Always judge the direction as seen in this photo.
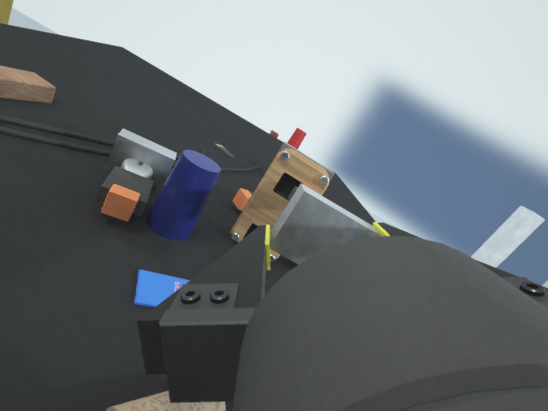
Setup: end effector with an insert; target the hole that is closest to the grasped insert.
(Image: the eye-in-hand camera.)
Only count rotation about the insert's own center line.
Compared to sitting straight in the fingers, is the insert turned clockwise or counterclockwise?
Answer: Clockwise

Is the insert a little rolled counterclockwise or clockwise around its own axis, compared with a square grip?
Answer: Clockwise
